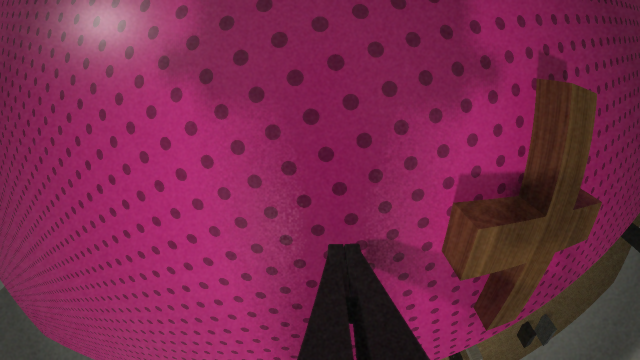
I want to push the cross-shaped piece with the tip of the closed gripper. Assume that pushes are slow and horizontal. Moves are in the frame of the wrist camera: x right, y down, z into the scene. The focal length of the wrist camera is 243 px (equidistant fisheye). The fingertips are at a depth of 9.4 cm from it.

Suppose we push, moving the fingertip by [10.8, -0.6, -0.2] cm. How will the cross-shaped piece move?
It slides along with almost no turn.

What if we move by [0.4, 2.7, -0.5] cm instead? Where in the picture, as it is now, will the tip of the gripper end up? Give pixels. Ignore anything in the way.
[351, 320]

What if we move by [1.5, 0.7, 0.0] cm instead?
[377, 272]

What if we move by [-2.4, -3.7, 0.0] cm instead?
[281, 166]

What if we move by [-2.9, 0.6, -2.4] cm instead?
[258, 296]
